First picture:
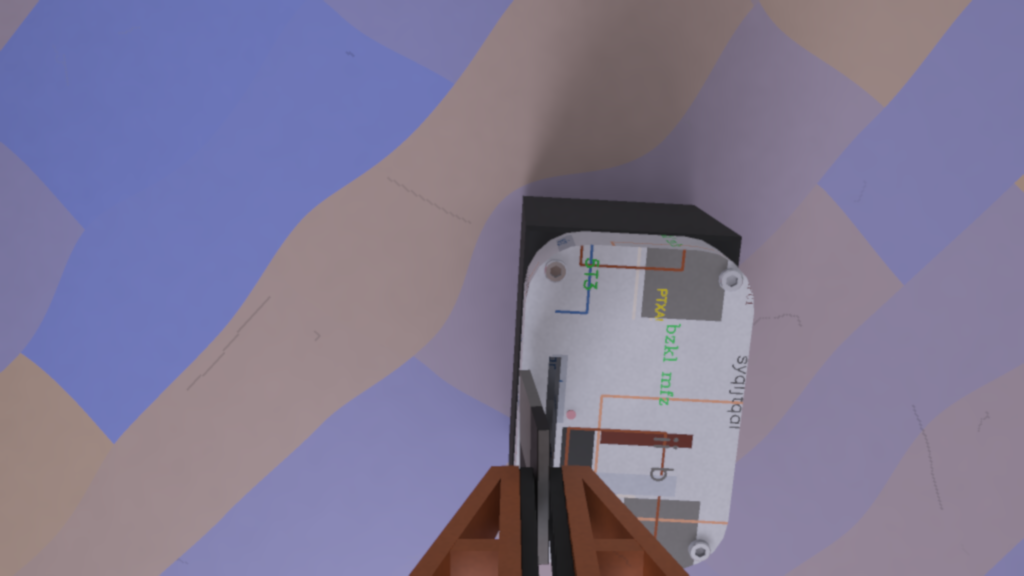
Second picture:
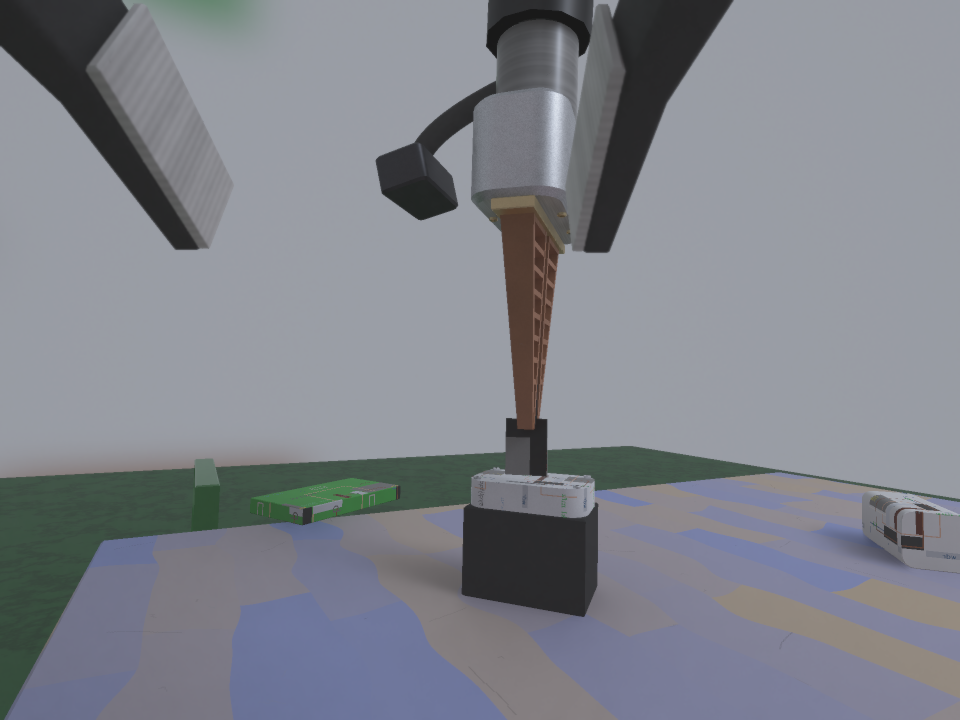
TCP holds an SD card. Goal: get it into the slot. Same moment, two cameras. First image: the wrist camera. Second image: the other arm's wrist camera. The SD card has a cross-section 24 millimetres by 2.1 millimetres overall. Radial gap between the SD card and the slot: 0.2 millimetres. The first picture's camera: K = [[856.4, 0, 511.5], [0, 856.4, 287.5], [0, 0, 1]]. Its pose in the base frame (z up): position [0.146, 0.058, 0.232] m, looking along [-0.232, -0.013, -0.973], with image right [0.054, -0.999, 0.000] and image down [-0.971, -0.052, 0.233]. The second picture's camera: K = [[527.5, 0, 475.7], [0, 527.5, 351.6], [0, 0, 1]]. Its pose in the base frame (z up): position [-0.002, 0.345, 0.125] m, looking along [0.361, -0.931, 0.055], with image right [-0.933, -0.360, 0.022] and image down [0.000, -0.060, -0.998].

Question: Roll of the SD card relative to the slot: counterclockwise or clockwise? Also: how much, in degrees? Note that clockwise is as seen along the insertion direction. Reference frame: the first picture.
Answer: 3° counterclockwise

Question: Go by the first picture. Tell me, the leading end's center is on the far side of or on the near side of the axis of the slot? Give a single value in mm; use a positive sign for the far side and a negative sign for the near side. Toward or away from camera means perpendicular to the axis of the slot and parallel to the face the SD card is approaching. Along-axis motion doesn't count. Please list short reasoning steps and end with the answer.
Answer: The first picture: leading end at (524, 427), slot at (551, 413)
The second picture: leading end at (526, 475), slot at (526, 482)
Let g be the gap along the axis, d the offset away from the first picture's camera, and s the offset to the right in the first picture
s ≈ -5.6 mm
In the first picture it looks 2.1 mm out along the axis: 0.37 g + 0.93 d + 0.04 s = 2.1
In the second picture it looks 4.2 mm out along the axis: 0.98 g - 0.02 d + 0.18 s = 4.2
Solving: g = 5.3 mm, d = 0.4 mm
So: 0.4

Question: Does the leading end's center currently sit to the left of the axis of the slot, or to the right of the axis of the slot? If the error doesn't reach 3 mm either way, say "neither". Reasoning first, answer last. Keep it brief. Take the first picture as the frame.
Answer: Leading end at (524, 427), slot at (551, 413)
Gap along the axis ≈ 5.3 mm
Pushed straight in, it lands at (524, 416)
Its miss has a component of 27.4 px left
Scale that way ≈ 4.86 px/mm
Offset = 27.4 / 4.86 = 5.6 mm
So: Left

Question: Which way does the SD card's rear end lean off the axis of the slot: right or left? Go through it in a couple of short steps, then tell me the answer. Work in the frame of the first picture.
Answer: Leading end at (524, 427)
30 mm back along its center line: (541, 493)
If it were straight, that would be at (527, 497)
The difference has a component of 15.0 px right
At about 6.03 px/mm, that's 15.0 / 6.03 = 2.5 mm
Its rear end leans asin(2.5 / 30) = 5° that way, so its leading end points left
So: Right

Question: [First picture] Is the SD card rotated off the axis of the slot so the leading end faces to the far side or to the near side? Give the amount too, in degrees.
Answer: 1° to the far side

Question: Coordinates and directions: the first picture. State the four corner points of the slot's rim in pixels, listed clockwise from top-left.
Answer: (549, 356), (561, 357), (553, 468), (541, 467)

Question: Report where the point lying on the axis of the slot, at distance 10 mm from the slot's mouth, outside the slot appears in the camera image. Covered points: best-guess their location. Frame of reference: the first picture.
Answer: (553, 432)

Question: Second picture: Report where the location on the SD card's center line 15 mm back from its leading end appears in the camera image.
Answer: (526, 448)

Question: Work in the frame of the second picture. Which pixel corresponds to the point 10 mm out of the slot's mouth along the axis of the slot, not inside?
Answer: (527, 465)

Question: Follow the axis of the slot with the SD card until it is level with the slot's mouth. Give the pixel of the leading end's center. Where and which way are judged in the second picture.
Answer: (525, 484)

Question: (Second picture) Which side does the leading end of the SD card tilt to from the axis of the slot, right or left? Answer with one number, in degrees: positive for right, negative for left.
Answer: 0
